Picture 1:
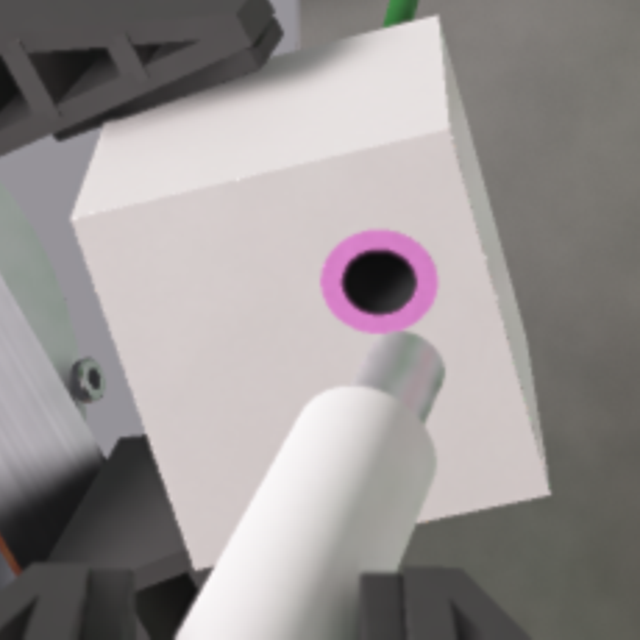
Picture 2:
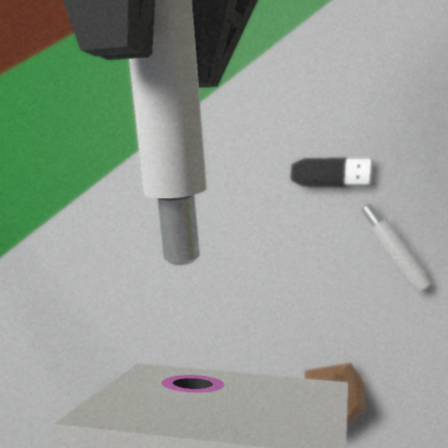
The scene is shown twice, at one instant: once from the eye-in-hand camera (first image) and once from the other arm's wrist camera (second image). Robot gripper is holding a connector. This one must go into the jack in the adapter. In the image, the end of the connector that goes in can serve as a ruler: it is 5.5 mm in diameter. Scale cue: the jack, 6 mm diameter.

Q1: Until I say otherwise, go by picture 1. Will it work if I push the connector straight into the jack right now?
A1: Not yet. Swing the connector's tail end 16° right, pivoting on its tip. Move the connector 2.1 mm left and 3.7 mm farther from the camera. Then guide it straight in.
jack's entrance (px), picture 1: (379, 282)
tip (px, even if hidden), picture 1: (408, 360)
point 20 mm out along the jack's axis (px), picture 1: (379, 426)
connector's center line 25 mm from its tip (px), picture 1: (297, 591)
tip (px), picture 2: (182, 261)
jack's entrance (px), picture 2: (192, 383)
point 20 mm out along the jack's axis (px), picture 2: (198, 248)
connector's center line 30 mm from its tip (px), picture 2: (162, 57)
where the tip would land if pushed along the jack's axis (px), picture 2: (177, 376)
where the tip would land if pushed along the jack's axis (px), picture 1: (404, 239)
